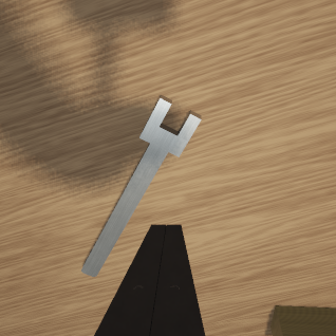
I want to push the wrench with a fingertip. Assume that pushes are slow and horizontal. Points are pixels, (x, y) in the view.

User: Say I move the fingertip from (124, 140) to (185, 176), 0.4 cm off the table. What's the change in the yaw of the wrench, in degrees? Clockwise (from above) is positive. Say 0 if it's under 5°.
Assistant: 26
